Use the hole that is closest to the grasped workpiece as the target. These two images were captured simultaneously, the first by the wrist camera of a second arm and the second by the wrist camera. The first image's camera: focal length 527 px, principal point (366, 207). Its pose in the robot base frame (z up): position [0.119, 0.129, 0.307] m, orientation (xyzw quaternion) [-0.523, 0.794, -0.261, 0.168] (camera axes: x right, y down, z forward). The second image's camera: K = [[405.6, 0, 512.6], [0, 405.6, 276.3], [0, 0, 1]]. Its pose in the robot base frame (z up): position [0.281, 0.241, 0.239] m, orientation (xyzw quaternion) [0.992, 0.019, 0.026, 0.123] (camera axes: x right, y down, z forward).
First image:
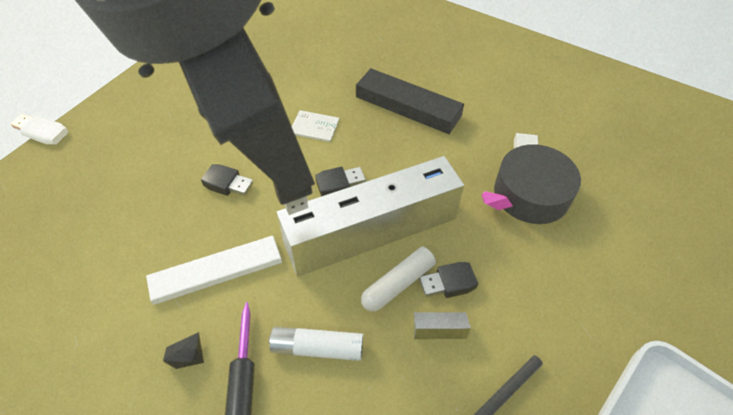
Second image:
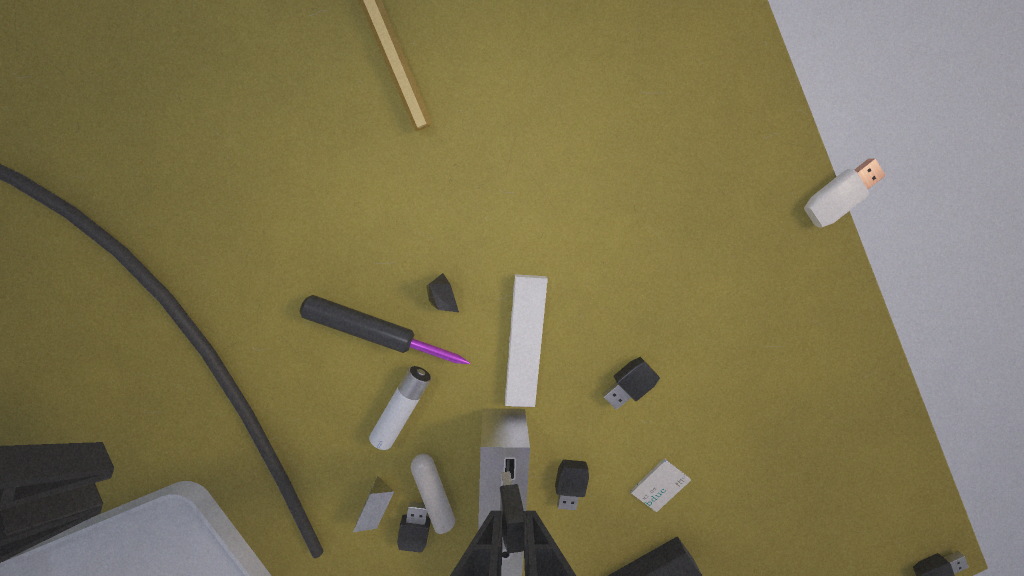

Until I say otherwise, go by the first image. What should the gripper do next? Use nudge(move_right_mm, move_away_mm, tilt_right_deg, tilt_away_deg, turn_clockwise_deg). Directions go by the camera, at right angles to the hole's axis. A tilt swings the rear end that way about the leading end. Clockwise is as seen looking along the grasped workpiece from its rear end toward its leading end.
nudge(2.8, 3.4, 1, -6, 3)
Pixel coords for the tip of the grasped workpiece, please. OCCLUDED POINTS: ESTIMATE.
(297, 209)
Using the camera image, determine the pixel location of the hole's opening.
(303, 217)
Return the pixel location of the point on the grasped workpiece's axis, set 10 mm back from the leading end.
(295, 197)
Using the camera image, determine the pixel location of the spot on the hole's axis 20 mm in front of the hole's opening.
(300, 196)
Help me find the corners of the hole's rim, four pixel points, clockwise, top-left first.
(292, 217), (312, 211), (315, 217), (295, 224)
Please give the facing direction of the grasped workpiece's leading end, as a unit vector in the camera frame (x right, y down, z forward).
[0.04, 0.66, 0.75]
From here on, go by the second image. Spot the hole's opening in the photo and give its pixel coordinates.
(509, 468)
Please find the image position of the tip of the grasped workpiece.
(505, 481)
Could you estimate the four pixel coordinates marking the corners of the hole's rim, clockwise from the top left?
(505, 458), (514, 458), (513, 478), (504, 478)
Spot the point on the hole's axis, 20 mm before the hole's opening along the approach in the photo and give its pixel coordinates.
(511, 498)
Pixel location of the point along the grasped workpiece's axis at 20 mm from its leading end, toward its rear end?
(511, 514)
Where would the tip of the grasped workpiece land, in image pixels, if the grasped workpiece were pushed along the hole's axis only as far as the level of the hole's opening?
(504, 463)
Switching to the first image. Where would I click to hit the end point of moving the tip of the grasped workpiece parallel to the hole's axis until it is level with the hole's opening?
(299, 222)
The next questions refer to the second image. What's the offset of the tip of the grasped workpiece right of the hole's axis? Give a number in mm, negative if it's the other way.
-2.5
